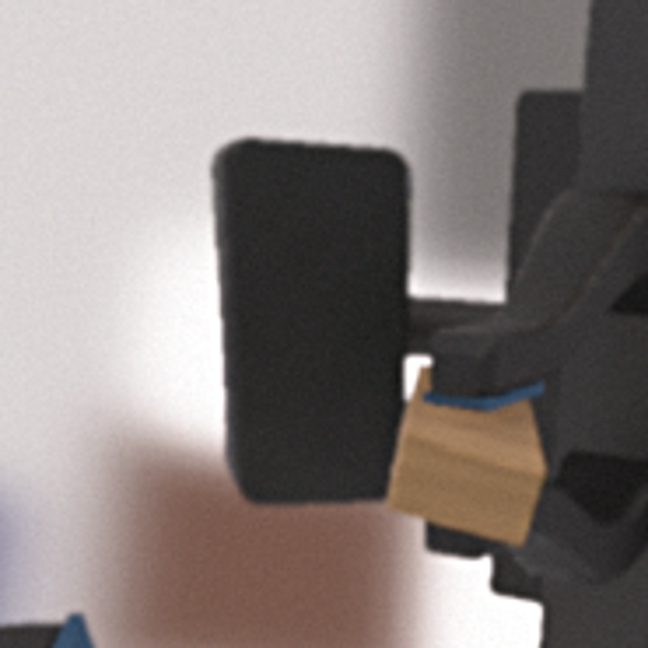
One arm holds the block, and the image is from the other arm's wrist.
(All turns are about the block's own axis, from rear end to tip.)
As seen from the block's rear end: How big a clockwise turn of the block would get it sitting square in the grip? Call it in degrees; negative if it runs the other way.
13
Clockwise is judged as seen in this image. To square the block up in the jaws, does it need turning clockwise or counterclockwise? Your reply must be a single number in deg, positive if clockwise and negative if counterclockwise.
-13
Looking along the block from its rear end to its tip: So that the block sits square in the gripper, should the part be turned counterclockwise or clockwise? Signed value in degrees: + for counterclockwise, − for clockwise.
-13
